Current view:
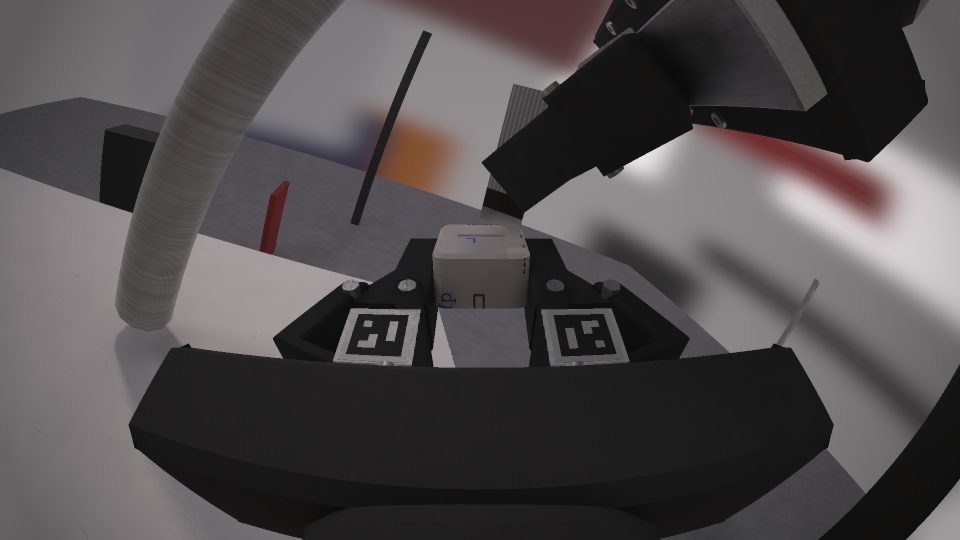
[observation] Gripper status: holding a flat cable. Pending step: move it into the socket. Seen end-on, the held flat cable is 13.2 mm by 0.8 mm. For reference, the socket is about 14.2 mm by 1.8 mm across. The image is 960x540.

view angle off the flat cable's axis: 71 degrees

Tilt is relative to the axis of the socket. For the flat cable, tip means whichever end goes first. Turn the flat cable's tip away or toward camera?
toward
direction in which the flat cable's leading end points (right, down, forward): [-0.23, 0.87, 0.44]
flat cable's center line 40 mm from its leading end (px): (533, 96)
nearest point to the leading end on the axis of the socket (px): (482, 226)

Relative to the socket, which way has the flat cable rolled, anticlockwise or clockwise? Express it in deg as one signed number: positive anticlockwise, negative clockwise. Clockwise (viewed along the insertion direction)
-23

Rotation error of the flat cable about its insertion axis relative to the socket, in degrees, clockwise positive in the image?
+23
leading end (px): (499, 224)
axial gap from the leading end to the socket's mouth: 0.26 cm

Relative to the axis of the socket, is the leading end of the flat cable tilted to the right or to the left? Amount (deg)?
left, 13 degrees

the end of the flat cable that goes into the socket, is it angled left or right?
left
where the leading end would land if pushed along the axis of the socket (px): (498, 232)
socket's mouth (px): (482, 235)

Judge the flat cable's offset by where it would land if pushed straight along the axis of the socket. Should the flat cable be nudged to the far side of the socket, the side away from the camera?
No

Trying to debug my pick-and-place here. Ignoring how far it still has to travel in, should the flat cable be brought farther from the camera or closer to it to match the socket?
Closer

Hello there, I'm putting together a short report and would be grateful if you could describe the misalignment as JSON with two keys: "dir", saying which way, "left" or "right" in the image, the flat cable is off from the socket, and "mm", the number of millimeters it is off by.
{"dir": "right", "mm": 5.1}

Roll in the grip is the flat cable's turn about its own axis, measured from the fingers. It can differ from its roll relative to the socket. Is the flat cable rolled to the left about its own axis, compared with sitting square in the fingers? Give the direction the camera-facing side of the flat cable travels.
yes
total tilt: 14 degrees
